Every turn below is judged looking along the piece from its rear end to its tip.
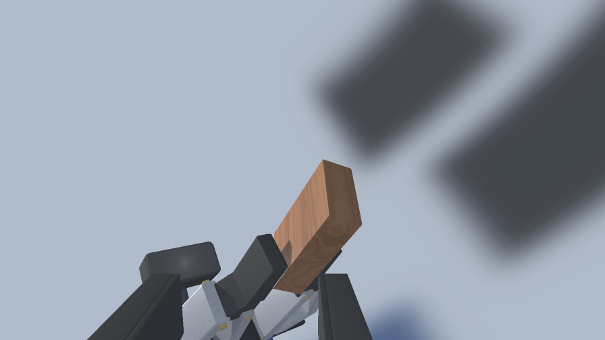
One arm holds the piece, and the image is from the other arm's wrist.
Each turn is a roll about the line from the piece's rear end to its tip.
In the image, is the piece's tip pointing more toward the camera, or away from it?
toward

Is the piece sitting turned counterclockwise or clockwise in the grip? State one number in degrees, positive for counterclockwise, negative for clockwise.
28

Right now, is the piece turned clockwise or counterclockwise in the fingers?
counterclockwise
